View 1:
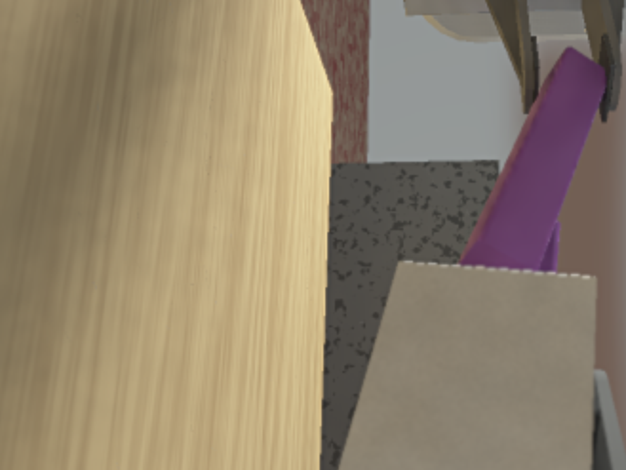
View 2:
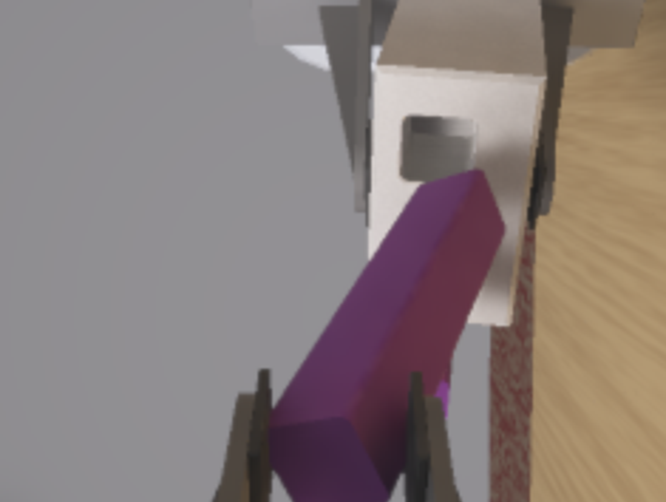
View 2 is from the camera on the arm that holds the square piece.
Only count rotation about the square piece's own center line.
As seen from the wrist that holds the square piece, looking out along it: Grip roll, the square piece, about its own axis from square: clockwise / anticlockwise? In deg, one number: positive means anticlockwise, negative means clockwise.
27
